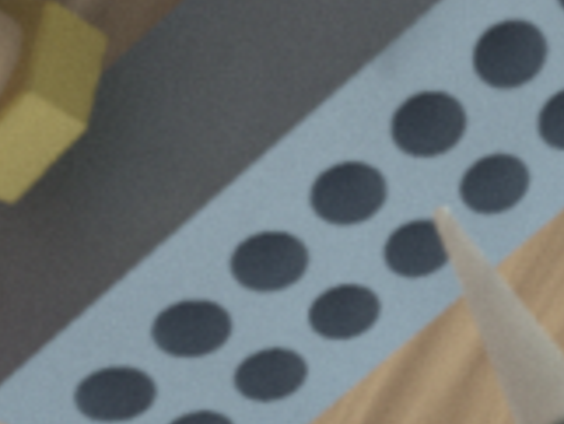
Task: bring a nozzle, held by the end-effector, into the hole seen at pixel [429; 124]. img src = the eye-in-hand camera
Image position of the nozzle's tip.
(440, 213)
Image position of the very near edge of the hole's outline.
(413, 95)
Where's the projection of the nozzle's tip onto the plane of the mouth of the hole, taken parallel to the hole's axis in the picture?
(388, 115)
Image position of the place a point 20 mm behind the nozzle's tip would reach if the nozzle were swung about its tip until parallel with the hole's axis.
(504, 332)
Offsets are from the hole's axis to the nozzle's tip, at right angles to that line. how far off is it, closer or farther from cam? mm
closer, 3.6 mm
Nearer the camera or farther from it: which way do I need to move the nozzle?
Farther from it.
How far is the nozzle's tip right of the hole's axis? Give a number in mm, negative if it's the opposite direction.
-3.6
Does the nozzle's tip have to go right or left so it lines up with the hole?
Right
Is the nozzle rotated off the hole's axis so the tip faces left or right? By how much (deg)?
1 deg left
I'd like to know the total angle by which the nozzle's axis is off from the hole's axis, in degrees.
2
